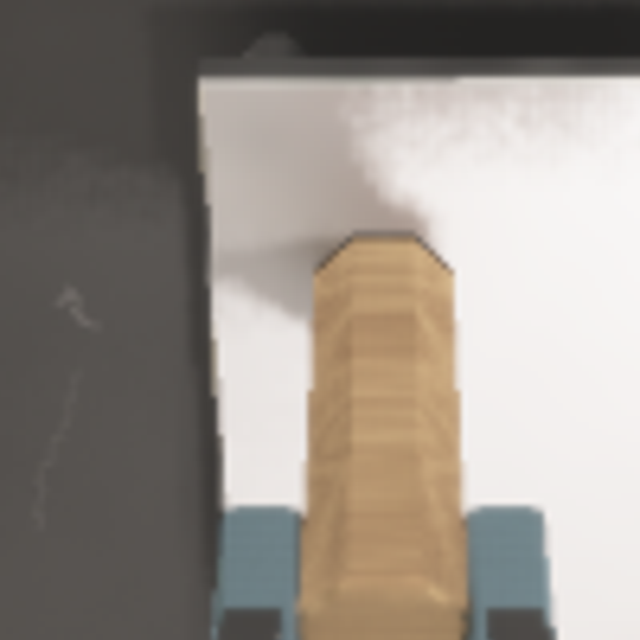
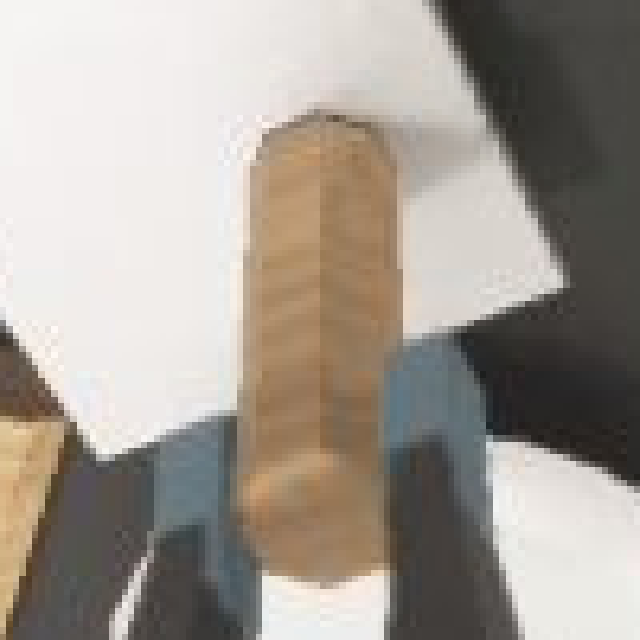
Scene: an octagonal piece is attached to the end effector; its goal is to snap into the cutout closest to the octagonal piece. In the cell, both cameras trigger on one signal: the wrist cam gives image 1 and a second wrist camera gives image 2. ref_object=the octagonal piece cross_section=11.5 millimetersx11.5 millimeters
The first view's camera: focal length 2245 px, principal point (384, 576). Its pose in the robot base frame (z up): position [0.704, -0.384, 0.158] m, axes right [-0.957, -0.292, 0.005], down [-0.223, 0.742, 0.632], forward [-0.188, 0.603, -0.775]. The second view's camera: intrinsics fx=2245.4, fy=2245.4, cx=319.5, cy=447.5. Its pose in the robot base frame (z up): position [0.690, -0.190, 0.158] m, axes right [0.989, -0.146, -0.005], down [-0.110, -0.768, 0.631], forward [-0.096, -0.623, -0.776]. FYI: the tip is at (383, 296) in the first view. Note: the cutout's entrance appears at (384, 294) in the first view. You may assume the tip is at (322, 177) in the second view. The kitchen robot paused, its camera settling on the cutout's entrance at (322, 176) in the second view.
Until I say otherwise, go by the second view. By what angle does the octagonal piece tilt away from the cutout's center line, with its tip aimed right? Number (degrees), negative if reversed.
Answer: 0
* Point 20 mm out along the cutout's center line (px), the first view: (385, 435)
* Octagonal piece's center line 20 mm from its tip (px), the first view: (383, 436)
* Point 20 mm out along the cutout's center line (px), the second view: (321, 317)
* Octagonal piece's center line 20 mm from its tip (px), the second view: (322, 318)
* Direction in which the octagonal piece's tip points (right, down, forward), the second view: [0.00, -0.63, 0.78]
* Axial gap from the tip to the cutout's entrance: 0.2 mm
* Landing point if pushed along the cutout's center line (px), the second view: (322, 176)
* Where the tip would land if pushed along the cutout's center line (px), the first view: (383, 294)
